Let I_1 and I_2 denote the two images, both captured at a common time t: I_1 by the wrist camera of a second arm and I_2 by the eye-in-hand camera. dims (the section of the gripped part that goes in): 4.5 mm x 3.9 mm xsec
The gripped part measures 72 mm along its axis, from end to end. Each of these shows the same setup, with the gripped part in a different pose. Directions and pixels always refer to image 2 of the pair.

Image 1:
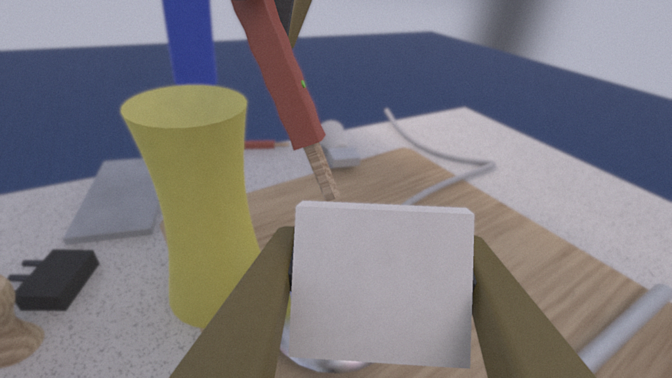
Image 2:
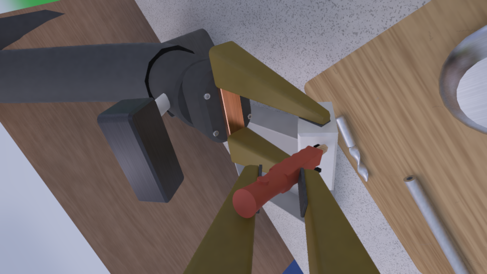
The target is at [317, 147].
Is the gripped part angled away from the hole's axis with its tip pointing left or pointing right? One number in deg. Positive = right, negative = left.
19
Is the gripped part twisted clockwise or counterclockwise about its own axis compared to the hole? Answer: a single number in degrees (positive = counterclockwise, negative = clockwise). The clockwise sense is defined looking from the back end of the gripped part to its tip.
-9
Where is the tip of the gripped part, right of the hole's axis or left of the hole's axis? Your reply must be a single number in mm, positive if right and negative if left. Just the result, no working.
3
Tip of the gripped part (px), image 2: [323, 148]

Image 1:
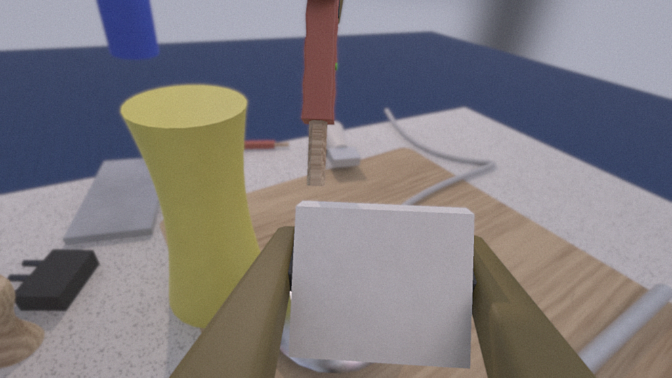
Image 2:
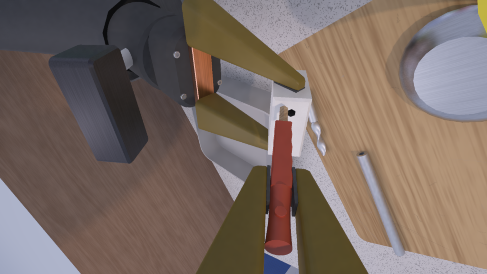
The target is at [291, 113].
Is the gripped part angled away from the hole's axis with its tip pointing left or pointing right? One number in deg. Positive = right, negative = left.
3
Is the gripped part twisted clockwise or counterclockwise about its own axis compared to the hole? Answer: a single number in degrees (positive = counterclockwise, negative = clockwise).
0
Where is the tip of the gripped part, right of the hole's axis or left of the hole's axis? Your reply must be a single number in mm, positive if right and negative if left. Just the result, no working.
-4
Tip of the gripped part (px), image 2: [283, 109]

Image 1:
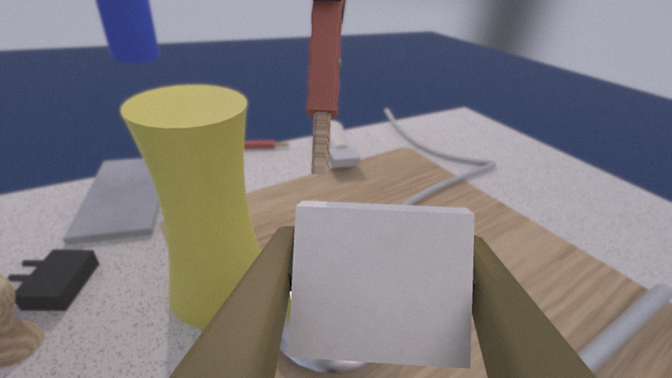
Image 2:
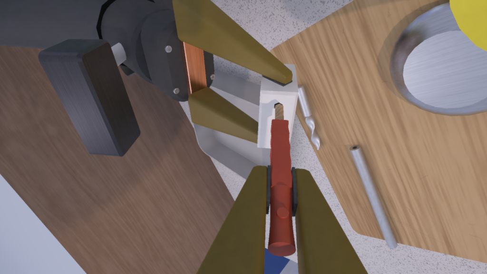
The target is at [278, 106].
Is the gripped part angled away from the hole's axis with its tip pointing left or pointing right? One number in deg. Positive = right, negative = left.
0
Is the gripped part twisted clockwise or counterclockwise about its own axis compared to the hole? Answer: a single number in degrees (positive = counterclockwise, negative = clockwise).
0
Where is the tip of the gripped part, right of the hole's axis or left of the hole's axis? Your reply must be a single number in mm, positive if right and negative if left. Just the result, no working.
0
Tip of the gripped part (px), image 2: [279, 107]
